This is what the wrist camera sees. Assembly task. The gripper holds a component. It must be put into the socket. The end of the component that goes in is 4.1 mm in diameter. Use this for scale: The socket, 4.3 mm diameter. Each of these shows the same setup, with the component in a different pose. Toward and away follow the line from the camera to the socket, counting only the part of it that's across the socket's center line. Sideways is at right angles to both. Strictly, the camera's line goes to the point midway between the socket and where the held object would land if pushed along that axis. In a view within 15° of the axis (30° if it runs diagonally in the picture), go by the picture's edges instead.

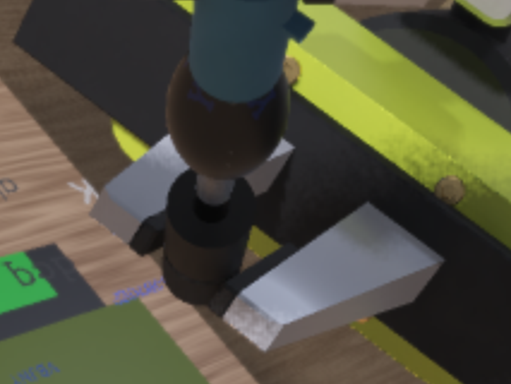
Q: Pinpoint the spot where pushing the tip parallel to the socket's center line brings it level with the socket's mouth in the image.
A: (211,205)
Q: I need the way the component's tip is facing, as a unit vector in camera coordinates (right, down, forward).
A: [-0.02, 0.19, 0.98]

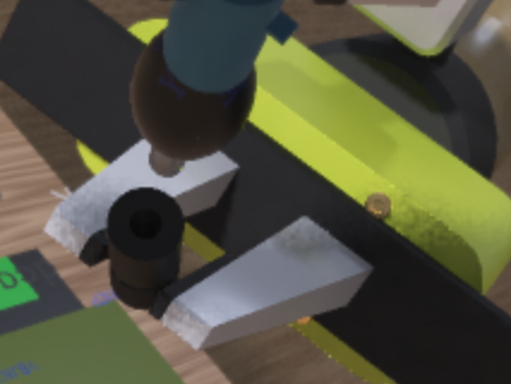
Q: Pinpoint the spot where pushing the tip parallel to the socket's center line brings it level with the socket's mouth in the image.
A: (160,242)
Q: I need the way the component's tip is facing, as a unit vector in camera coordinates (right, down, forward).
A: [-0.13, 0.12, 0.99]

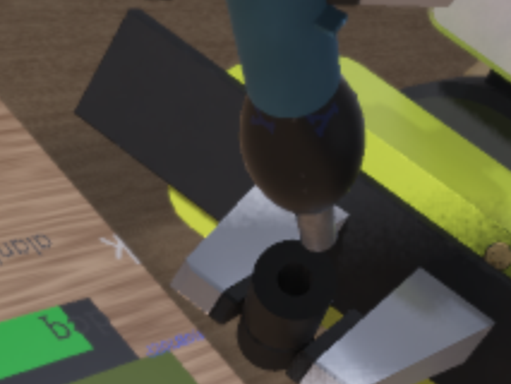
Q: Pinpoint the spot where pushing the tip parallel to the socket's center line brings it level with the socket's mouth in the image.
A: (301,284)
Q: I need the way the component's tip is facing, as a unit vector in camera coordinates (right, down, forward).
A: [0.20, 0.32, 0.93]

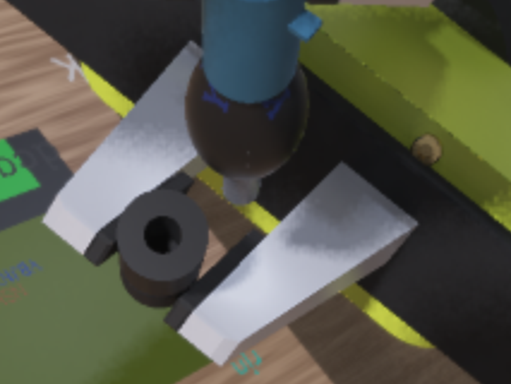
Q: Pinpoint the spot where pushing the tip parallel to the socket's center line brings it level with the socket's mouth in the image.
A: (239,193)
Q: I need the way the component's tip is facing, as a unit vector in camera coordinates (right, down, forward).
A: [0.04, 0.19, 0.98]

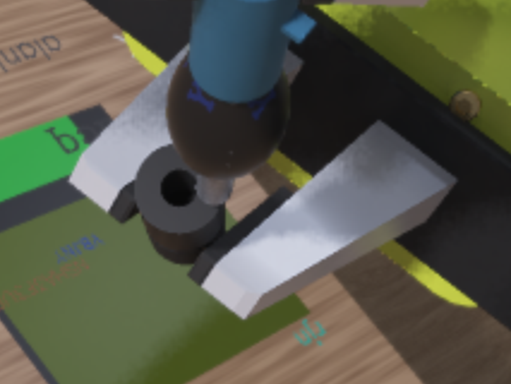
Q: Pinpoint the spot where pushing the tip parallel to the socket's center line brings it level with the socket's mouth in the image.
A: (214,197)
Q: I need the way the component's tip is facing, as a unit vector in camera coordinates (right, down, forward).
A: [-0.02, 0.19, 0.98]

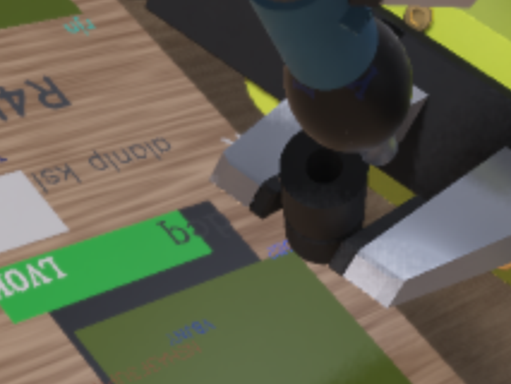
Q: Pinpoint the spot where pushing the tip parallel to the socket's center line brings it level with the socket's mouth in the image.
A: (377,169)
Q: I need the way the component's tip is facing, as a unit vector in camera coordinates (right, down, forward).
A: [0.32, 0.09, 0.94]

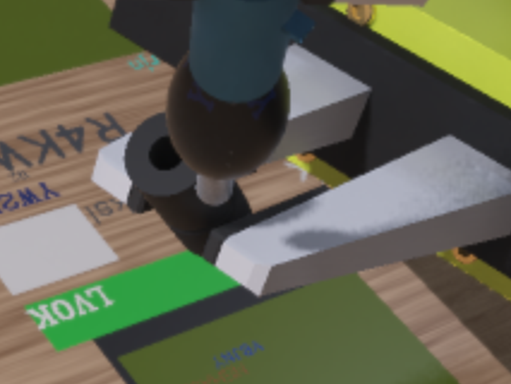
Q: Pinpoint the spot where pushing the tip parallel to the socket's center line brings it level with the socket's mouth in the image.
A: (217,197)
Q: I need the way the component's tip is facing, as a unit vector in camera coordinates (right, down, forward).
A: [-0.02, 0.19, 0.98]

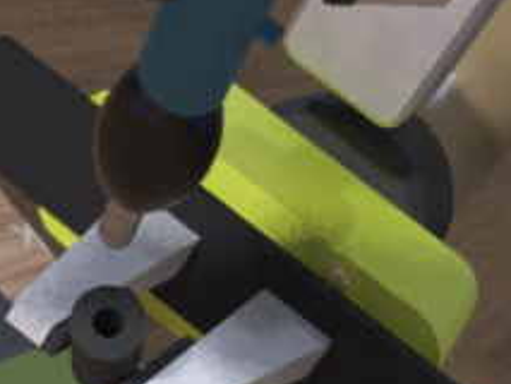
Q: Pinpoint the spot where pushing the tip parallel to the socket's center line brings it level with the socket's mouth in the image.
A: (108,315)
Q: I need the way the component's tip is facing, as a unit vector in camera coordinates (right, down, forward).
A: [-0.24, 0.32, 0.91]
